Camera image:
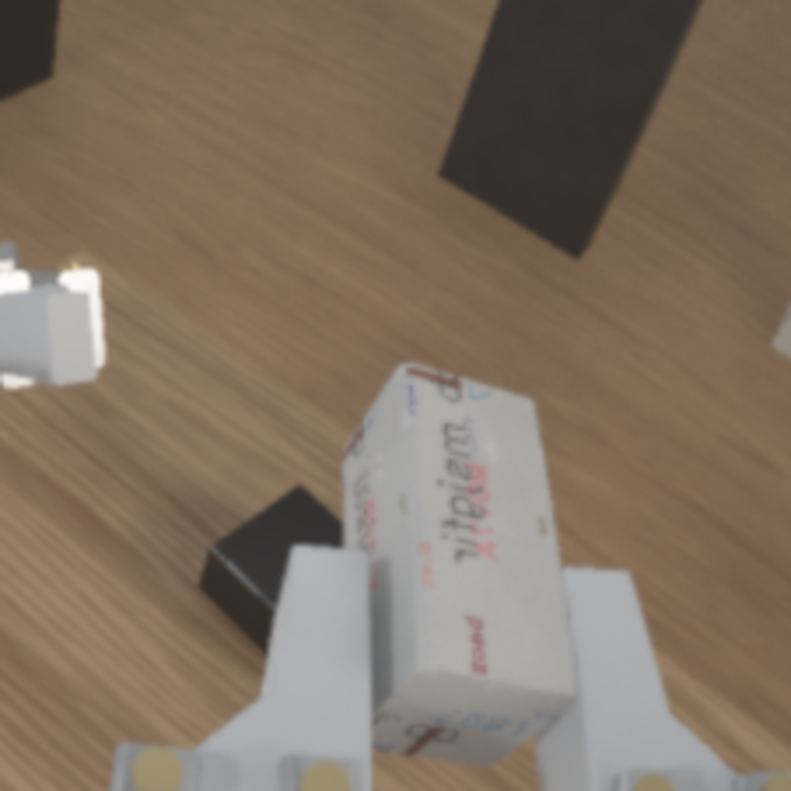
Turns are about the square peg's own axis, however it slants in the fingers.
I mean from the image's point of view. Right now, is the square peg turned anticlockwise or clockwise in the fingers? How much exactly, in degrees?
14° clockwise

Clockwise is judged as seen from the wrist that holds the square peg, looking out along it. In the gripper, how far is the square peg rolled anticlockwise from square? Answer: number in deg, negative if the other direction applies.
-14

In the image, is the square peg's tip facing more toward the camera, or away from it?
Away

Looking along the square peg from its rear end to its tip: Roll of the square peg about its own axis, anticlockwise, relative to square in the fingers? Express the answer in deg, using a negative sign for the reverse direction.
-14

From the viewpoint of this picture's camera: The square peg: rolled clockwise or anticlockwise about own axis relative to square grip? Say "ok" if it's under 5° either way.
Clockwise
